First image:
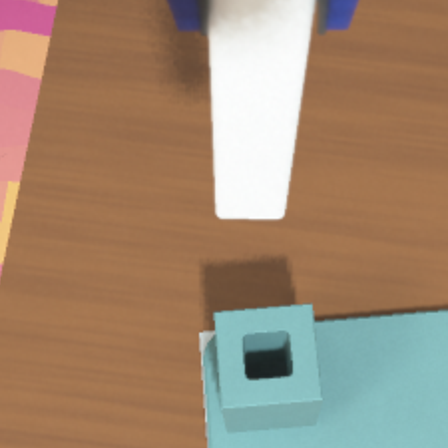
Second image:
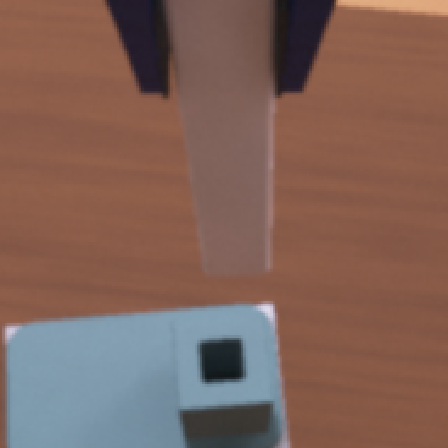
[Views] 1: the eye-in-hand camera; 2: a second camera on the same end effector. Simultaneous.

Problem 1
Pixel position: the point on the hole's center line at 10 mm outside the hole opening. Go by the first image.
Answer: [267, 344]
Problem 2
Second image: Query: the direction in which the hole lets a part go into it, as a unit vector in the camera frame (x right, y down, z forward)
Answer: [0.00, 0.31, 0.95]
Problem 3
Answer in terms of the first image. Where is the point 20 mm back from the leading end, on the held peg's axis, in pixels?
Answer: [253, 129]
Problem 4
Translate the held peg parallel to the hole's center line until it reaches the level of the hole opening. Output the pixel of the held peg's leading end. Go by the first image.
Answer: [256, 330]
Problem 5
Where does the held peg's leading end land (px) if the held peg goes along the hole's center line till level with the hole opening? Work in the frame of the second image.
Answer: [232, 383]
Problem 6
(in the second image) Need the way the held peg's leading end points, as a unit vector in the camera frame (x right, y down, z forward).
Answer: [0.04, 0.31, 0.95]
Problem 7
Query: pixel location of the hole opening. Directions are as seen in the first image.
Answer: [267, 354]
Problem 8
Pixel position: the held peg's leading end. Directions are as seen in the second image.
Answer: [236, 246]
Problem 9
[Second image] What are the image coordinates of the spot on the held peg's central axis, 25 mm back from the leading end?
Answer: [232, 172]
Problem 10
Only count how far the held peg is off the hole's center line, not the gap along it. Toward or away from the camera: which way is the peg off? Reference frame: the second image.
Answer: Toward the camera
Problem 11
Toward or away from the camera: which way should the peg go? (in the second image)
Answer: Away from the camera
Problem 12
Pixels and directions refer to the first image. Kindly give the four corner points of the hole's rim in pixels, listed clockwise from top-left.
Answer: [241, 333], [289, 329], [293, 375], [245, 380]
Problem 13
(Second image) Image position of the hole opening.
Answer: [222, 360]
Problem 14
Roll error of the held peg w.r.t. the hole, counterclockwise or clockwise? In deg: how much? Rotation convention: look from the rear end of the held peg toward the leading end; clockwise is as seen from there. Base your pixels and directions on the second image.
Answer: 5° clockwise
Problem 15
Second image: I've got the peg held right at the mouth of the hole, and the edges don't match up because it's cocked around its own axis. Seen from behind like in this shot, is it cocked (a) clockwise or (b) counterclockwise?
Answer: a
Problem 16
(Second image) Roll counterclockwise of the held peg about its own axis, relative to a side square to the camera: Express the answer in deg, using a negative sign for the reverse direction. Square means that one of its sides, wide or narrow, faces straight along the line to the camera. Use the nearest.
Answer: -3
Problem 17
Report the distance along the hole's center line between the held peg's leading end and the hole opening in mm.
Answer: 84 mm
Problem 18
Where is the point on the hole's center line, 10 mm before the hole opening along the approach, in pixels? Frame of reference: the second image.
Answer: [221, 348]
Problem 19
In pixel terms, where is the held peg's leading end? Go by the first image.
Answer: [250, 188]
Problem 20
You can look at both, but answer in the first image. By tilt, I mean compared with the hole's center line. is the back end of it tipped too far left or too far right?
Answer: right
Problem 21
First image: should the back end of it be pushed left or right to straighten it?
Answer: left
